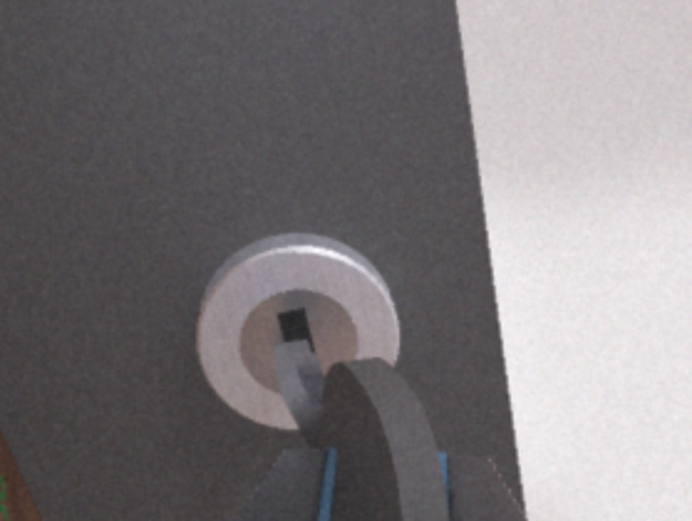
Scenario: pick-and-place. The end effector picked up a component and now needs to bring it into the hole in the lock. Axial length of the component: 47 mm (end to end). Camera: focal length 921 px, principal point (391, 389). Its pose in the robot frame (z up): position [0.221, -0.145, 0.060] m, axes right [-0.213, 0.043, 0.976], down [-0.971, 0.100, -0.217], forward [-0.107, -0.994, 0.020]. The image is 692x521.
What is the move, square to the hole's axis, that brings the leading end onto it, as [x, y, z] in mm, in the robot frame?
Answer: [0.3, 0.1, 1.7]

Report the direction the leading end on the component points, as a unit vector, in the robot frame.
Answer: [0.38, -0.90, -0.22]

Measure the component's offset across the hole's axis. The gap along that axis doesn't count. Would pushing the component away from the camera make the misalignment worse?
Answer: Yes

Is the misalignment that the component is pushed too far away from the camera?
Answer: Yes

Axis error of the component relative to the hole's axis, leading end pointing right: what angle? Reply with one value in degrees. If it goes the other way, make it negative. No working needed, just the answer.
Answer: -12

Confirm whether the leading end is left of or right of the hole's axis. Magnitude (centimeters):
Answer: 0.17 cm left

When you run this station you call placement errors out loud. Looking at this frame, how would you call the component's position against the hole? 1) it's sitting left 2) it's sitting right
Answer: 1

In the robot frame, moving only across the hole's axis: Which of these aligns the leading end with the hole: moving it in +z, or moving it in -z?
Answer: +z

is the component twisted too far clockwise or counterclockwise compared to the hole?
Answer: clockwise

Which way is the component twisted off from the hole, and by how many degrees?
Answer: Clockwise, 13°

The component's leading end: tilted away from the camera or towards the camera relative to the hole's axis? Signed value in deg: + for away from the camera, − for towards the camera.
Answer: 2

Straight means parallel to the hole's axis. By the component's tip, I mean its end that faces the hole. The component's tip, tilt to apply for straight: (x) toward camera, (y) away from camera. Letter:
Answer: x
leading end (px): (286, 354)
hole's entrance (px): (299, 344)
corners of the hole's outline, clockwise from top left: (276, 313), (304, 307), (321, 374), (294, 380)
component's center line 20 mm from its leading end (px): (332, 427)
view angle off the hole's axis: 25°
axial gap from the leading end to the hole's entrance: 0.14 cm
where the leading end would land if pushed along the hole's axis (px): (286, 349)
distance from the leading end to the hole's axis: 0.18 cm
